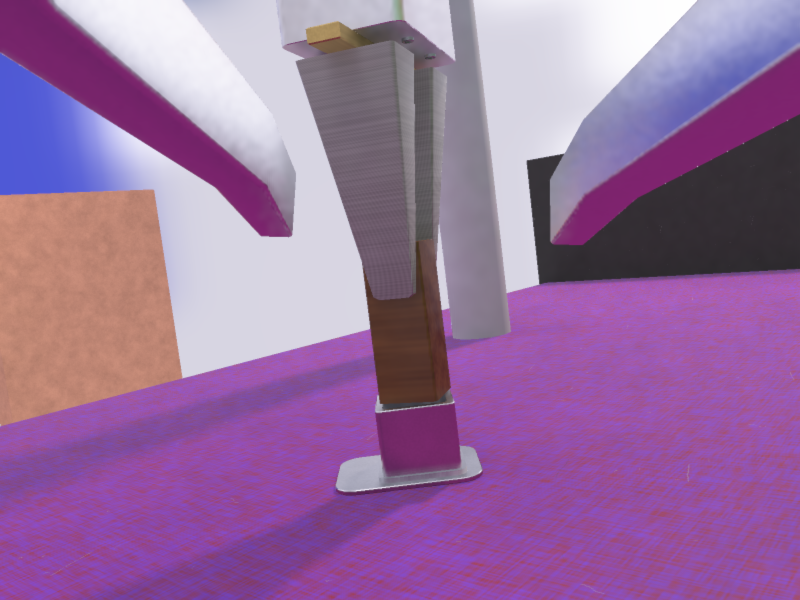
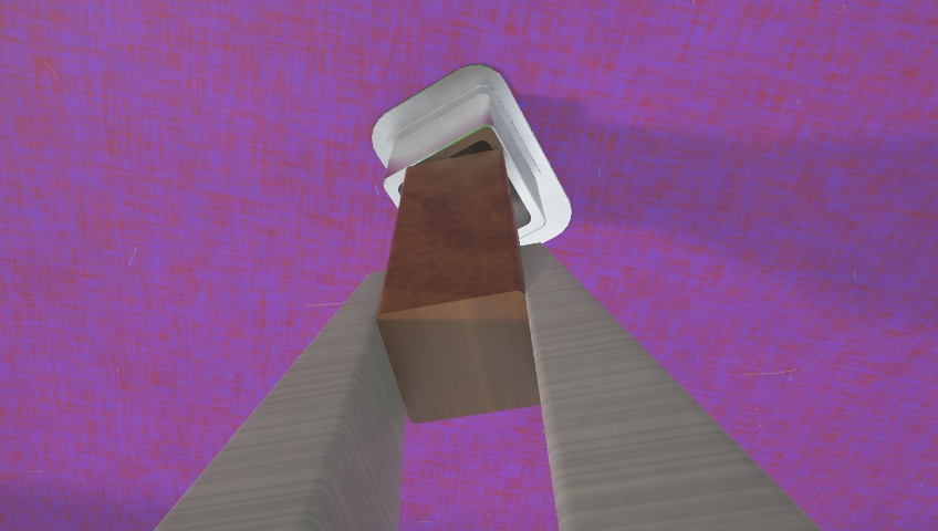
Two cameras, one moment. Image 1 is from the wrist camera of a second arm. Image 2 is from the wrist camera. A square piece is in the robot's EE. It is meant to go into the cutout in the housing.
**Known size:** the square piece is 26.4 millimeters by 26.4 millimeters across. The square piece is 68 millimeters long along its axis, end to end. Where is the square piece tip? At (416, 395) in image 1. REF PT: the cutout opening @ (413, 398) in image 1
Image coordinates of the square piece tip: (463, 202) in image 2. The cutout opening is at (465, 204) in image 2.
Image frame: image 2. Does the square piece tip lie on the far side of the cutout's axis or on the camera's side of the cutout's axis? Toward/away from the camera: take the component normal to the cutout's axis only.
camera's side
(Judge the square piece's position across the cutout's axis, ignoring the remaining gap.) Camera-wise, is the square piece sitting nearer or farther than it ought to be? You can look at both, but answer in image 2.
nearer
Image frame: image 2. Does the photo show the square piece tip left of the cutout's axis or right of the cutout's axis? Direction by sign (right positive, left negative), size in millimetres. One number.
-0.6
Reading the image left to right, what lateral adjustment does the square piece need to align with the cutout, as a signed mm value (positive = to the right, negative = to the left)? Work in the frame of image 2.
+0.6 mm
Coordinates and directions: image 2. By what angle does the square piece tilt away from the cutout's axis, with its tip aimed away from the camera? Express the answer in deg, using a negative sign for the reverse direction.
0
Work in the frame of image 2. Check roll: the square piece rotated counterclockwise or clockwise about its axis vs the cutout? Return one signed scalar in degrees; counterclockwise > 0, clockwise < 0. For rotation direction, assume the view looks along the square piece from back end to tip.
-18
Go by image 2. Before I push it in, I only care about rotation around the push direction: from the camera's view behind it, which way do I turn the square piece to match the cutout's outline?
Counterclockwise
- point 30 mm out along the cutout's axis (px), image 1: (405, 332)
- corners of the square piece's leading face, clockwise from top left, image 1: (378, 404), (397, 389), (451, 386), (436, 401)
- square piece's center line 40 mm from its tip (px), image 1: (405, 307)
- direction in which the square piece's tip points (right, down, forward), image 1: [0.12, 0.99, 0.09]
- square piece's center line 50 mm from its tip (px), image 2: (463, 305)
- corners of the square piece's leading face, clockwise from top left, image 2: (404, 167), (502, 148), (518, 236), (427, 252)
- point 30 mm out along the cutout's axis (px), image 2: (465, 258)
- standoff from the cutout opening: 1.2 mm
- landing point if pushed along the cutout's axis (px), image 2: (463, 200)
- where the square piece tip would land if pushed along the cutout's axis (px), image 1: (416, 397)
